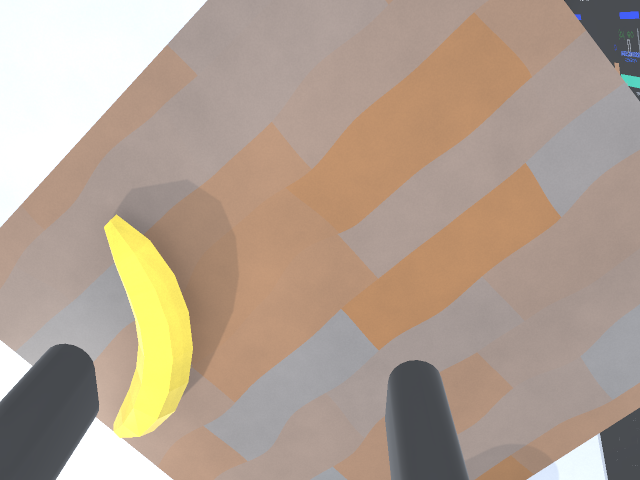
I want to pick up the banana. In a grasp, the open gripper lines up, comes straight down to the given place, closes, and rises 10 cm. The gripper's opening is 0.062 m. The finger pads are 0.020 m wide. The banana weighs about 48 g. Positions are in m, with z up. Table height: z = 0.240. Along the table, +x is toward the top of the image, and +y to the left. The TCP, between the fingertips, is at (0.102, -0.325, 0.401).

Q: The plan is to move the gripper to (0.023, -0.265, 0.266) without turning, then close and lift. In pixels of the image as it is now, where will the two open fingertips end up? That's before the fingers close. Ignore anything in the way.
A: (108, 360) and (235, 366)

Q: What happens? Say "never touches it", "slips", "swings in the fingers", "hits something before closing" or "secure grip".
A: never touches it
